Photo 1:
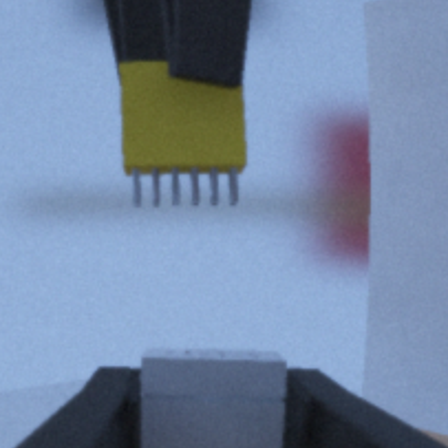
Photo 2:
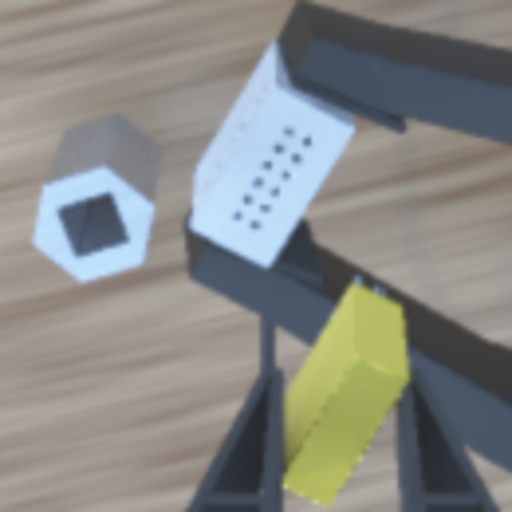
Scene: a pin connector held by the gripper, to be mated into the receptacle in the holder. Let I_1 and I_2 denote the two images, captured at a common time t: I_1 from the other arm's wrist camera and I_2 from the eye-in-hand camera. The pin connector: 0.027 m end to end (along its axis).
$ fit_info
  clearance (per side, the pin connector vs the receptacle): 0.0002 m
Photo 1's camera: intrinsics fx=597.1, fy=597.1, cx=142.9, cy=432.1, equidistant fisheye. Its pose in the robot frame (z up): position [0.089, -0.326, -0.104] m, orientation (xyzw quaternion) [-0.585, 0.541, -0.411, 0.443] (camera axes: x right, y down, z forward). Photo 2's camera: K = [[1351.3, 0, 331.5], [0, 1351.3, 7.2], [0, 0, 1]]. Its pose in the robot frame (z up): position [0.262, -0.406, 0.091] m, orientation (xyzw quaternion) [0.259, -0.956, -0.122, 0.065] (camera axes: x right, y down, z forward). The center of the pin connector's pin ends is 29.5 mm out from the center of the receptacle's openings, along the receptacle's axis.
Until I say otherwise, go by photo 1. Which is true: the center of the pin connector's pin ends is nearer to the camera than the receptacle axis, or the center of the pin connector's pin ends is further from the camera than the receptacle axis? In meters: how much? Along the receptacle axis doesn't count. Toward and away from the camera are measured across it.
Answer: Nearer, 0.0148 m
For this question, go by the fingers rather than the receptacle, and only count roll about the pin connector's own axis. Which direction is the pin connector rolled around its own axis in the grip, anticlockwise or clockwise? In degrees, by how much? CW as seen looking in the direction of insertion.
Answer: Clockwise, 28°
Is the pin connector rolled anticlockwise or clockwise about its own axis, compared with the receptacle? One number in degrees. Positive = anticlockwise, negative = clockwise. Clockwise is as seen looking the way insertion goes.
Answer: 2
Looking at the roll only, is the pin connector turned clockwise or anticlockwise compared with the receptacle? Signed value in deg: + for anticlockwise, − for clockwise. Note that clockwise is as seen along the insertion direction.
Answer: 2
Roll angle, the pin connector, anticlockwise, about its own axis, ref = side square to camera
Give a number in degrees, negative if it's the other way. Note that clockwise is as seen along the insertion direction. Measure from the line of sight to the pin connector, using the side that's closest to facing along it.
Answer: 2
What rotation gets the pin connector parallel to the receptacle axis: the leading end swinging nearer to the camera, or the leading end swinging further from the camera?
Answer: Further
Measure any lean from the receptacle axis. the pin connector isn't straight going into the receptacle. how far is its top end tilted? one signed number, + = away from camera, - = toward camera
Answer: +3°
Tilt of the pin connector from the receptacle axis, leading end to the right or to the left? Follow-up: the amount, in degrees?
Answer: Right, 2°
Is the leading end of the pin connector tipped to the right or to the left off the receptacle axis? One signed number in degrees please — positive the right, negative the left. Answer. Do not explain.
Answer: 2
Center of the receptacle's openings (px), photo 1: [212, 353]
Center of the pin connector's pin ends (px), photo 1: [185, 204]
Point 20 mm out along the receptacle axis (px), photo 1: [214, 258]
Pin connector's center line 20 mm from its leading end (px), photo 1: [181, 101]
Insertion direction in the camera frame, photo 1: [0.00, 0.96, 0.27]
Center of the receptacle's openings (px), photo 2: [272, 179]
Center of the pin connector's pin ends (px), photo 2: [340, 331]
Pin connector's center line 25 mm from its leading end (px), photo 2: [341, 425]
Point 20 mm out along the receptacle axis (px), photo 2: [274, 229]
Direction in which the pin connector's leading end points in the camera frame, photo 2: [0.00, -0.27, 0.96]
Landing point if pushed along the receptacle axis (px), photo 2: [328, 246]
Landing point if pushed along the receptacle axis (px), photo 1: [183, 364]
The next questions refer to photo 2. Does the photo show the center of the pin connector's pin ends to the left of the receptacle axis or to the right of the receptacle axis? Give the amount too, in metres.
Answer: Right, 0.0085 m
